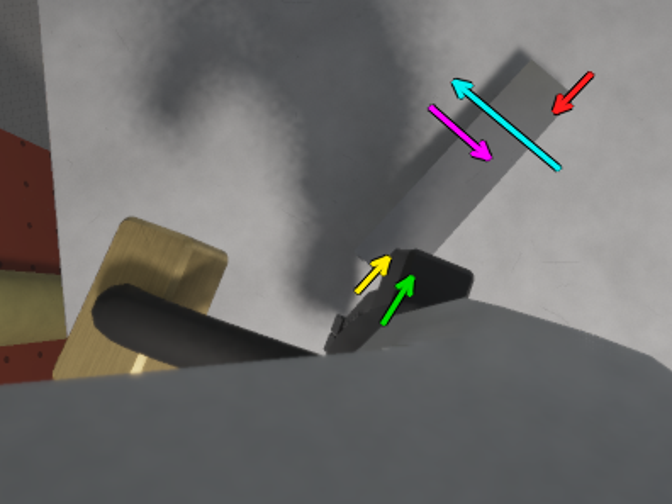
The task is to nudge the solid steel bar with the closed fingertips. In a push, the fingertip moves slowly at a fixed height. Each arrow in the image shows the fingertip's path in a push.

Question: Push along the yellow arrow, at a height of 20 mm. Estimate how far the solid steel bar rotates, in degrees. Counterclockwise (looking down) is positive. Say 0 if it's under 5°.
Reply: 0
